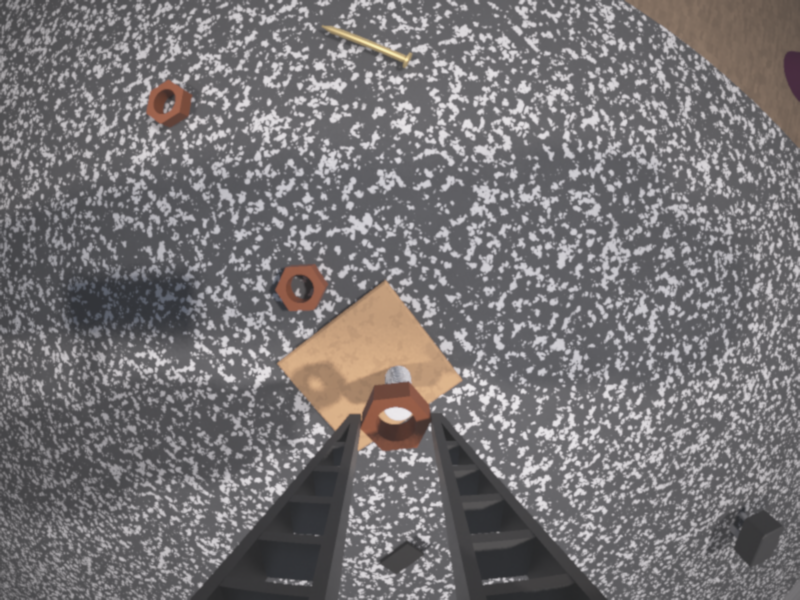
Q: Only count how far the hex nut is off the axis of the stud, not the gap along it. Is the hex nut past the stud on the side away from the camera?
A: No
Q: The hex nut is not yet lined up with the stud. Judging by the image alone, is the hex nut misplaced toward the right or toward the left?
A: Toward the left
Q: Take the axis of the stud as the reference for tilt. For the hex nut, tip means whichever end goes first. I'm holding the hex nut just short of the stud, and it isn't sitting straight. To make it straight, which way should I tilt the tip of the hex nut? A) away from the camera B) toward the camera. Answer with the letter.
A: A
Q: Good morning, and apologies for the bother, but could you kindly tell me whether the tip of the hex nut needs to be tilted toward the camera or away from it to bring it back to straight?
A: Away
